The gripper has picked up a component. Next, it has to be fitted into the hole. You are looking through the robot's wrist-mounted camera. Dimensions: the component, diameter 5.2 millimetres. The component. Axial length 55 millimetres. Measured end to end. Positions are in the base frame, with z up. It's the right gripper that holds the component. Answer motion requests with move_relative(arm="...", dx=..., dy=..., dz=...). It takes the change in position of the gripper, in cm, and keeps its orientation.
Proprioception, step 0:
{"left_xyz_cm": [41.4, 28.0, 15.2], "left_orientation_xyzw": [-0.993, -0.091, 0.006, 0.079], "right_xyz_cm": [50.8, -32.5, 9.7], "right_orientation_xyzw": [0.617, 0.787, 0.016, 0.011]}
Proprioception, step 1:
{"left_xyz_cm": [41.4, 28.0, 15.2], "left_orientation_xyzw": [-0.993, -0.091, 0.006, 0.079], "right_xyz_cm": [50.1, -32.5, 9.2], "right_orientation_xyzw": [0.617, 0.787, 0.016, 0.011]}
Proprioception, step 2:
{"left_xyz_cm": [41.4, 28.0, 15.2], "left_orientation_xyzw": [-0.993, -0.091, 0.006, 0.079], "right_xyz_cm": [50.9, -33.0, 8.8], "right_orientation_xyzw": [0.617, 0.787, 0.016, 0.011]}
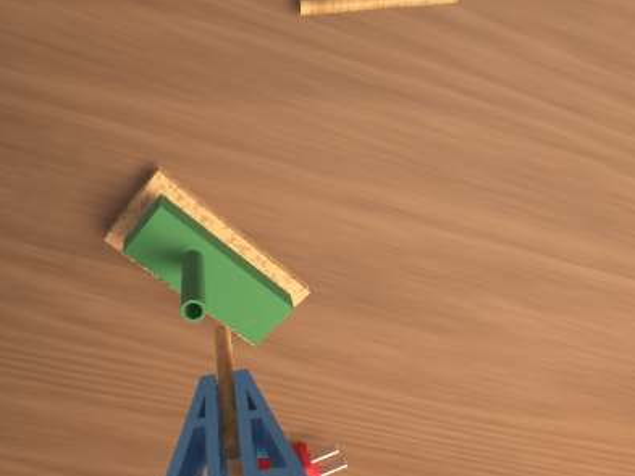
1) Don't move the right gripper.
move_relative(arm="right", dx=0.0, dy=0.0, dz=0.0)
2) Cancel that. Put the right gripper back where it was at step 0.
move_relative(arm="right", dx=-0.1, dy=0.5, dz=0.9)
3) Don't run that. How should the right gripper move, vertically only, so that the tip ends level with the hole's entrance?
move_relative(arm="right", dx=0.0, dy=0.0, dz=-1.9)
